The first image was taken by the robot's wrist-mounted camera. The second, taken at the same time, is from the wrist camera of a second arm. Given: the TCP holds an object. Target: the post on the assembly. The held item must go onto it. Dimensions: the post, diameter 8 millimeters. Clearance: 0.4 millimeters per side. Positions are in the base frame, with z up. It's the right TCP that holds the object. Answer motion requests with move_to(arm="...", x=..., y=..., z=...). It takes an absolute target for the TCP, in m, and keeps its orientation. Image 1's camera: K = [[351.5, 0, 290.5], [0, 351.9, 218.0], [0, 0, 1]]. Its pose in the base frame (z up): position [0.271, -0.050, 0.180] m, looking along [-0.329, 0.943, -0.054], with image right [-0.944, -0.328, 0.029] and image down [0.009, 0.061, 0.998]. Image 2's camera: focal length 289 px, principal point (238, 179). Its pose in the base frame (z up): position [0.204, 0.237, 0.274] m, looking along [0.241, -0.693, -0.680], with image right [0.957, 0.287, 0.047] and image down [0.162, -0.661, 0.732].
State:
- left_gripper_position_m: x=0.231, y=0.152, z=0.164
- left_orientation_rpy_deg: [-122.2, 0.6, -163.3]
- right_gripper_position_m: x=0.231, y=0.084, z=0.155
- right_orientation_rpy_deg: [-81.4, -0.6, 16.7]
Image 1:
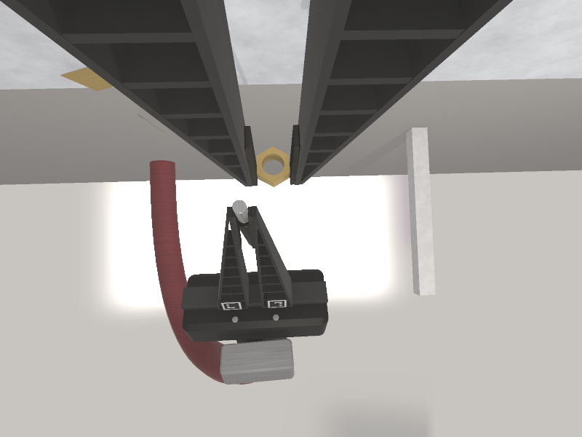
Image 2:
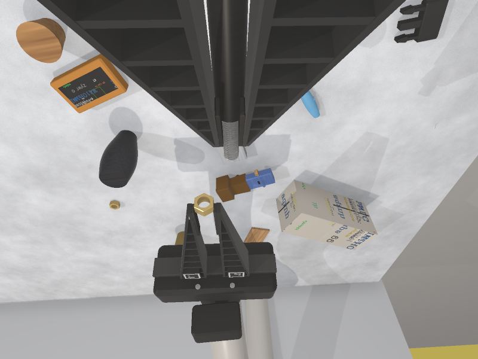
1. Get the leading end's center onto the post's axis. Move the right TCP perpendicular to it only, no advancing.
move_to(arm="right", x=0.250, y=0.089, z=0.158)
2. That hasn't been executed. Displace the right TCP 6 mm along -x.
move_to(arm="right", x=0.225, y=0.084, z=0.155)
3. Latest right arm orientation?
[-81.4, -0.6, 16.7]
